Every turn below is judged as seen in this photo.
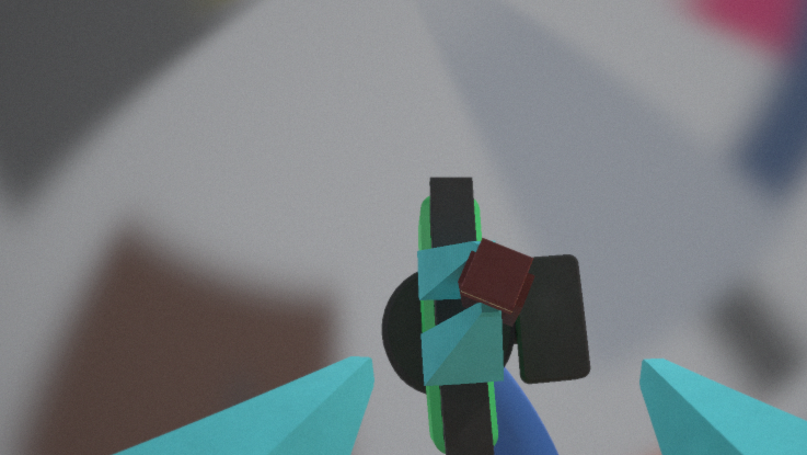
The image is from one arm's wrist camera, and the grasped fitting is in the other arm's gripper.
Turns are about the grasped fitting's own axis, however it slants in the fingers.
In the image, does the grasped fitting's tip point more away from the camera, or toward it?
Toward
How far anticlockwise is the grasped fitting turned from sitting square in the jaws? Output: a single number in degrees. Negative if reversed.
-26.7
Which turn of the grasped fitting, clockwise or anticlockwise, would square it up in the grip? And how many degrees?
Anticlockwise, 26.7 degrees
